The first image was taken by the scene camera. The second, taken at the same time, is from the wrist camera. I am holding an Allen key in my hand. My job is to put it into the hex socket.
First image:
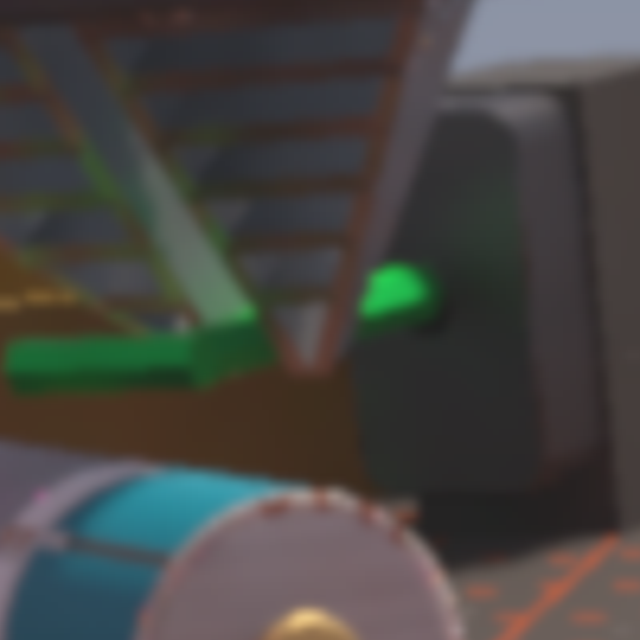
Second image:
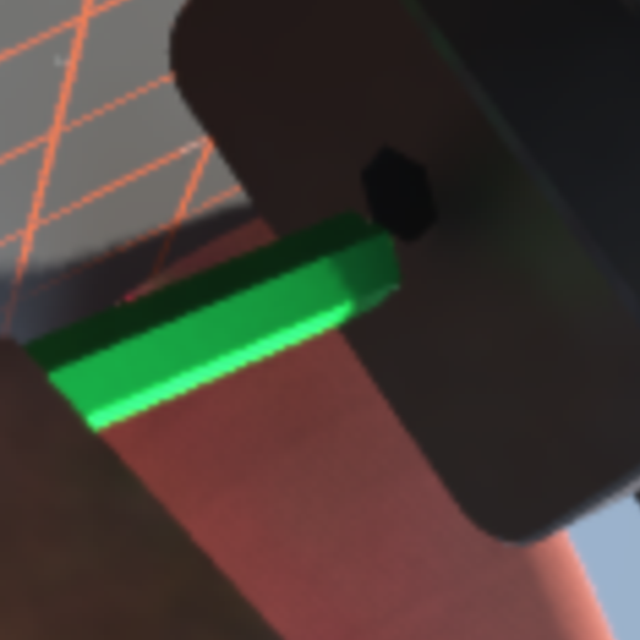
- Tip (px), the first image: (419, 292)
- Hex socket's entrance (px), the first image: (427, 311)
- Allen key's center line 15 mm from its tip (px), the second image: (137, 353)
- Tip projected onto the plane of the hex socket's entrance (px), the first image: (435, 287)
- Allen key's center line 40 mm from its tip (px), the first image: (196, 355)
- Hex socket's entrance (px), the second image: (398, 195)
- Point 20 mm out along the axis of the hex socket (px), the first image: (319, 342)
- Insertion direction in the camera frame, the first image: [0.63, -0.11, 0.77]
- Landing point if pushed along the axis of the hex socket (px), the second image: (411, 237)
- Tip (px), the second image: (368, 255)
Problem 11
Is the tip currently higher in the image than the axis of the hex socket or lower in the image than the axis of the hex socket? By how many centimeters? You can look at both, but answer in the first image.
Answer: Higher, 0.2 cm
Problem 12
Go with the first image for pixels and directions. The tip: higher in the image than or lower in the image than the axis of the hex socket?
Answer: Higher
